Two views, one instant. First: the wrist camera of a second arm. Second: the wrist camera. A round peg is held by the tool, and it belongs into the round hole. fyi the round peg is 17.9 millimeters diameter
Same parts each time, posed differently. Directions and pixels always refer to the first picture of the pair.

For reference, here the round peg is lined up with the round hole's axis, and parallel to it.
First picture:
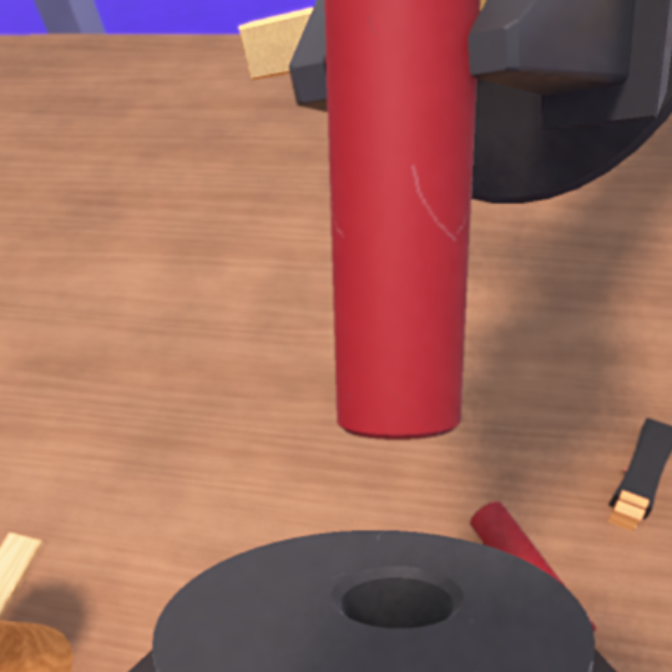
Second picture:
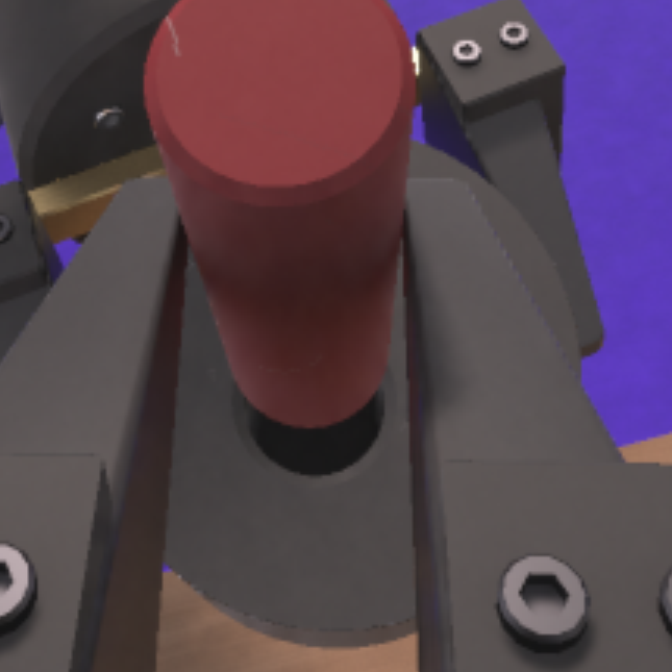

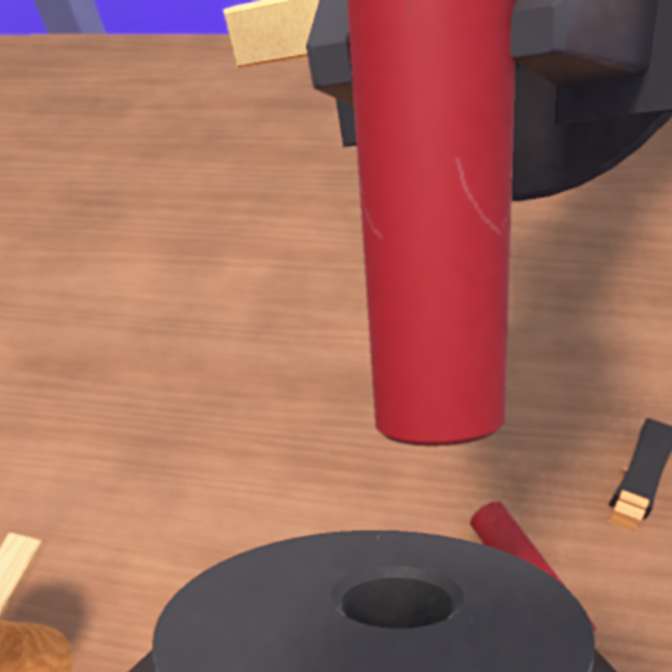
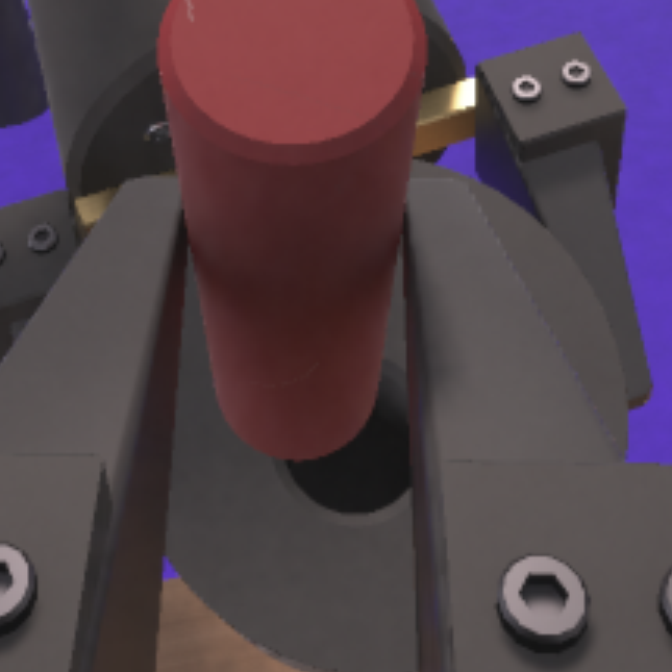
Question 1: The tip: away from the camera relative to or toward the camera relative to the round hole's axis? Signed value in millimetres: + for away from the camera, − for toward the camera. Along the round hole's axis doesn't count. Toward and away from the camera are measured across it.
-2.5
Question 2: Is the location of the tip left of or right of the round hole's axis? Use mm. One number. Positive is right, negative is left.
5.8
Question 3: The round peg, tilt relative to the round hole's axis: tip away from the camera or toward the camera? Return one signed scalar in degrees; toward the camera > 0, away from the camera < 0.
-4

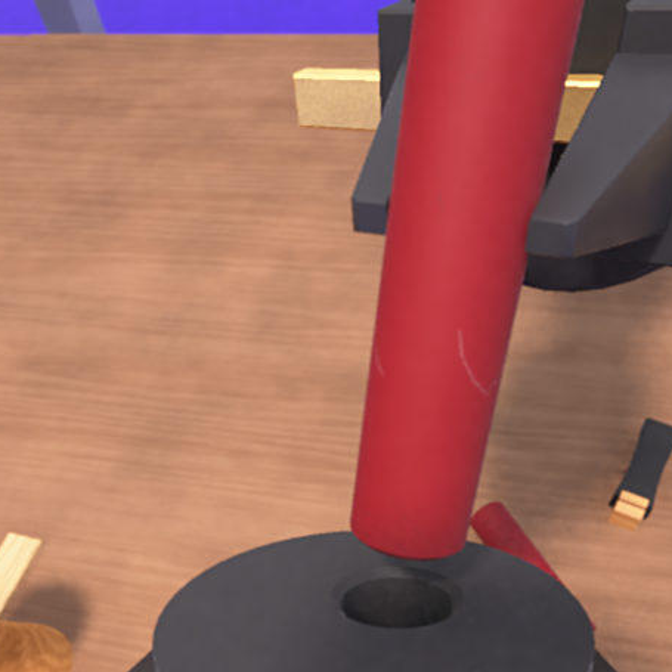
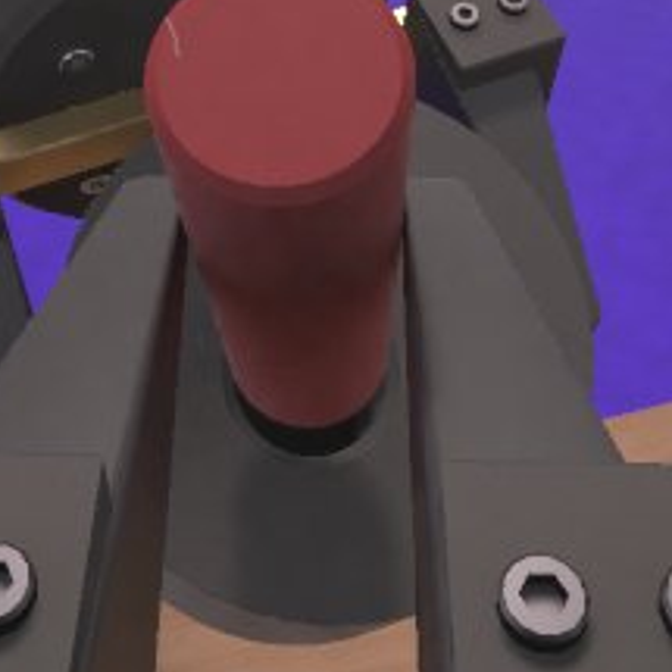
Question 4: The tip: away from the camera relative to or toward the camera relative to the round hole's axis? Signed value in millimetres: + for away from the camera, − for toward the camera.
-1.0
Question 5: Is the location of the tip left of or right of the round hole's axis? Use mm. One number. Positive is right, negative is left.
1.4
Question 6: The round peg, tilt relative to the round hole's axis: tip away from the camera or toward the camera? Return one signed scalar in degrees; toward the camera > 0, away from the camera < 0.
-3
